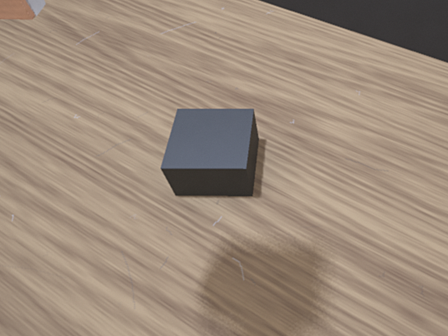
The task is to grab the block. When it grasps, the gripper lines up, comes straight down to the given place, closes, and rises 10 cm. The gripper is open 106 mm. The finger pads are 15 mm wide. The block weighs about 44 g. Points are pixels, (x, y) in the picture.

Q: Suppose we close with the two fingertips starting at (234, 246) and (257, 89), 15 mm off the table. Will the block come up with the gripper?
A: Yes.
